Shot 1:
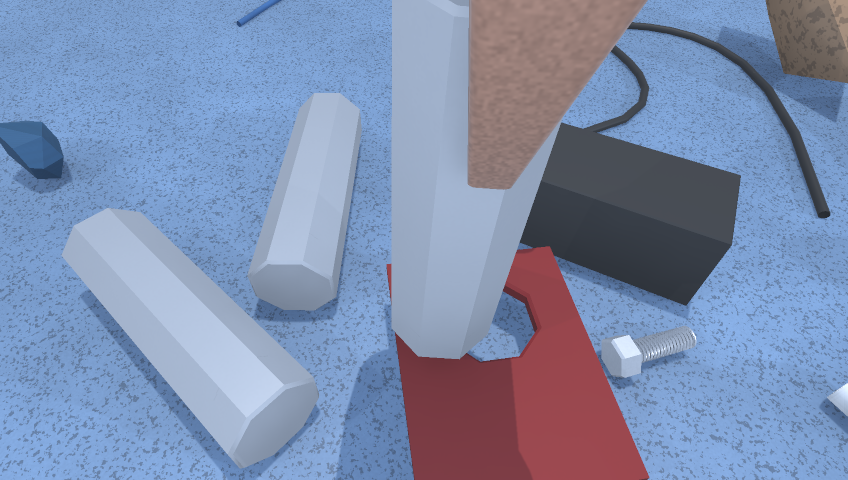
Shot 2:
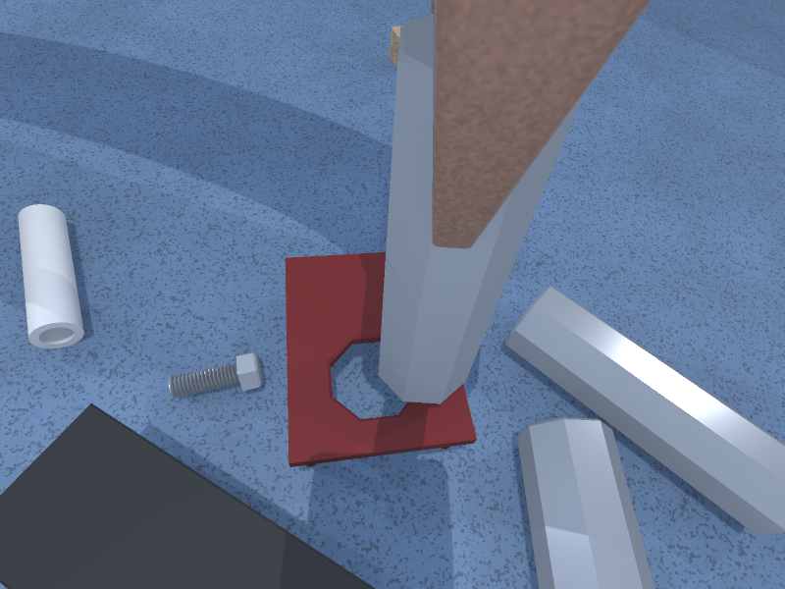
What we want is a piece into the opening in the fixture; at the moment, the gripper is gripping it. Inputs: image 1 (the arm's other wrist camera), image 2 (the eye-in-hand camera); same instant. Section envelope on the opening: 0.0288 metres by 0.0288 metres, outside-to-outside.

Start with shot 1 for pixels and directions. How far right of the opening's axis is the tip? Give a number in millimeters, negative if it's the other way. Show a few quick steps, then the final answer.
Tip at (439, 315), opening at (488, 316)
Gap along the axis ≈ 4.4 mm
Pushed straight in, it lands at (439, 322)
Its miss has a component of 47.9 px left
Scale that way ≈ 3.21 px/mm
Offset = 47.9 / 3.21 = 14.9 mm
Answer: -14.9
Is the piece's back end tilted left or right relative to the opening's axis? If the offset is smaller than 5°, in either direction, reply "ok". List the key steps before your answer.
Tip at (439, 315)
50 mm back along its center line: (457, 205)
If it were straight, that would be at (448, 194)
The difference has a component of 10.8 px right
At about 4.45 px/mm, that's 10.8 / 4.45 = 2.4 mm
Its back end leans asin(2.4 / 50) = 3° that way, so its tip points left
Answer: ok
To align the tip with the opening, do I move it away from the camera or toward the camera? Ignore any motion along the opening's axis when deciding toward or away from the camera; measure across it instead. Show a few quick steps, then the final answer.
Shot 1: tip at (439, 315), opening at (488, 316)
Shot 2: tip at (421, 363), opening at (374, 374)
Let g be the gap along the axis, d the offset away from shot 1's camera, and s the offset to the right in shot 1
s ≈ -14.9 mm
In shot 1 it looks -3.1 mm out along the axis: 0.55 g + 0.83 d + 0.07 s = -3.1
In shot 2 it looks 5.5 mm out along the axis: 0.4 g - 0.91 d + 0.07 s = 5.5
Solving: g = 4.3 mm, d = -5.3 mm
Answer: away
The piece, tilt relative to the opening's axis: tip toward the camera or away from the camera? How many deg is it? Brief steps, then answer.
If it were straight, the piece would be seen about 33° from end-on
It's seen about 29° from end-on
Its back end leans 33 - 29 = 4° toward the camera, so its tip points away from the camera
Answer: away, 4°
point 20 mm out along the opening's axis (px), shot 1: (496, 277)
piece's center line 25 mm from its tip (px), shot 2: (431, 322)
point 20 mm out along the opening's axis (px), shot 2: (378, 347)
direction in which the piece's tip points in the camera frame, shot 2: [-0.05, 0.61, 0.79]
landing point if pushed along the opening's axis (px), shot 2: (419, 369)
